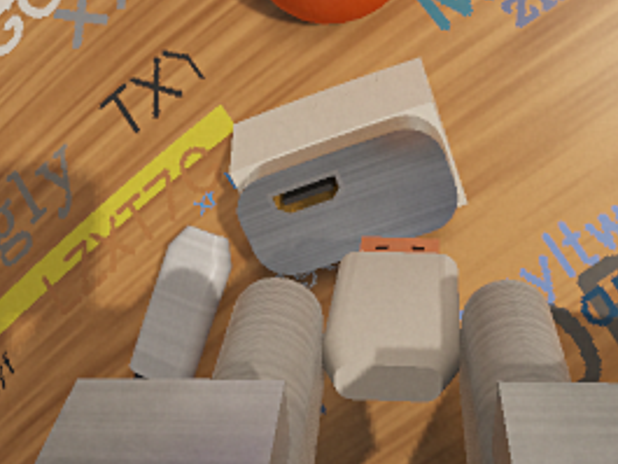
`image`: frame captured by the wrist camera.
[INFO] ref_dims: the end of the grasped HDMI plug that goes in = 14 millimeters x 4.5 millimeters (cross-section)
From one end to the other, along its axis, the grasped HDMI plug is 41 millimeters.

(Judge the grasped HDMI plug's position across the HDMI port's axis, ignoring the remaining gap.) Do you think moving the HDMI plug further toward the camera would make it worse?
Yes
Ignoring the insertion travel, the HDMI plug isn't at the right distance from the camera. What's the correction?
Move it farther from the camera.
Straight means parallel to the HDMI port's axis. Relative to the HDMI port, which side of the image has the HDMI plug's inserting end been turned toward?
Right
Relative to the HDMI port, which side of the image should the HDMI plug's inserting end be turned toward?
Left
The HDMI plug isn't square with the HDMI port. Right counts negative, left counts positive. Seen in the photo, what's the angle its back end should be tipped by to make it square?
-3°
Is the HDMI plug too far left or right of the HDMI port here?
right
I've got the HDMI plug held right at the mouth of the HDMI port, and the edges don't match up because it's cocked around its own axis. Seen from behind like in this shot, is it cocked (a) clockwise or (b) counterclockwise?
a
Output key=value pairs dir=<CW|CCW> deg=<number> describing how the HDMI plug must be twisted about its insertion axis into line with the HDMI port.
dir=CCW deg=20
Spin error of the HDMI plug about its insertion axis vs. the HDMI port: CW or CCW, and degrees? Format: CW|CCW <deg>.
CW 20
